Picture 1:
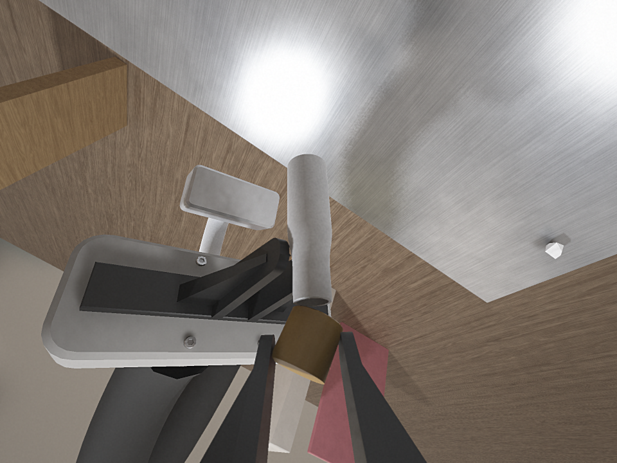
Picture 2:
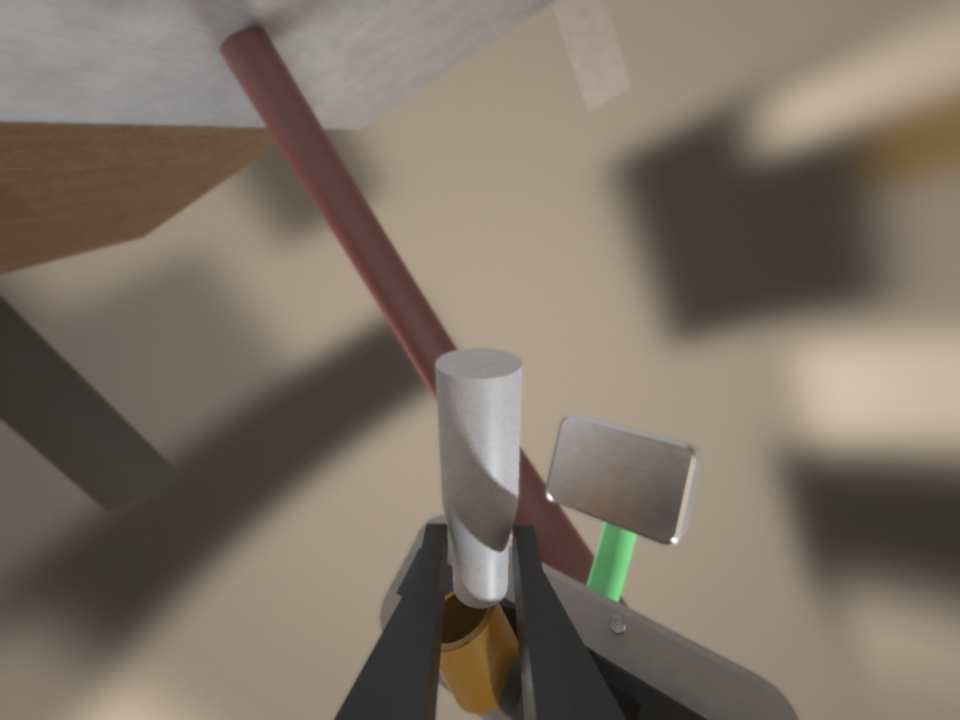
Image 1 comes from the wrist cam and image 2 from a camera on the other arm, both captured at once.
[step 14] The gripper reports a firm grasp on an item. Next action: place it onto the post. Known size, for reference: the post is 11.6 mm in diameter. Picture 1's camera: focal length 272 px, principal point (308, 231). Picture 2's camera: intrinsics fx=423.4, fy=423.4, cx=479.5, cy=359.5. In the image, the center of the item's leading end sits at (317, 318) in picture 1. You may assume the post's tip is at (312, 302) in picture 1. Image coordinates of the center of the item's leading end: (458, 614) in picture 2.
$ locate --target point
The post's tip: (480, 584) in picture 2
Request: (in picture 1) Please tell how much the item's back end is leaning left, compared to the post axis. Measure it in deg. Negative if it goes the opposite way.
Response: 25

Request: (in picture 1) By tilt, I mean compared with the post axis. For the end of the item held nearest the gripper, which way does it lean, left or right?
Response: left

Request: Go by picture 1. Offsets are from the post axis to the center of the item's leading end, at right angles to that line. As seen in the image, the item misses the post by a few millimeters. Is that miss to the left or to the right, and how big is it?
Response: To the right, 1.2 mm

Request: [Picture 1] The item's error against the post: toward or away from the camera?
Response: Away

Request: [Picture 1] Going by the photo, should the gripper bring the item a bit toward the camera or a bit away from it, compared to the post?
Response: A bit toward the camera, 6.0 mm.

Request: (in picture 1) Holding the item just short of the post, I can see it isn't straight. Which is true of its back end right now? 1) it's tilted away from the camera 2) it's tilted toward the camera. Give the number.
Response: 2

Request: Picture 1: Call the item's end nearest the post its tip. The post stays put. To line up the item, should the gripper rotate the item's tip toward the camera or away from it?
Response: Rotate the tip 7° toward the camera.

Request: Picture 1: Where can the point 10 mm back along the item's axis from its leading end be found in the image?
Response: (304, 350)

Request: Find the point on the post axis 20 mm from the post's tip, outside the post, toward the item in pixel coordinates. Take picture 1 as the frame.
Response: (316, 379)

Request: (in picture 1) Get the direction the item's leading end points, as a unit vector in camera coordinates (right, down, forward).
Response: [0.39, -0.76, 0.51]

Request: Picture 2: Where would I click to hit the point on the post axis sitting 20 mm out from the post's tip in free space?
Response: (481, 649)

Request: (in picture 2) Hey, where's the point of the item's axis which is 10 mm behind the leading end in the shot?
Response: (478, 652)

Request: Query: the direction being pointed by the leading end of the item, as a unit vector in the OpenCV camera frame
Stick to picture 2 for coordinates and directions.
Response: [-0.41, -0.90, -0.16]

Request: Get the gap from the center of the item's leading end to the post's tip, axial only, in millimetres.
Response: 3.7

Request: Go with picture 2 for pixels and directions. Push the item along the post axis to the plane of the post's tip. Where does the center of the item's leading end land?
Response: (458, 601)

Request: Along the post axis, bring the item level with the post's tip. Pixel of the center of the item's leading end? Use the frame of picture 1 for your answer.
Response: (317, 306)
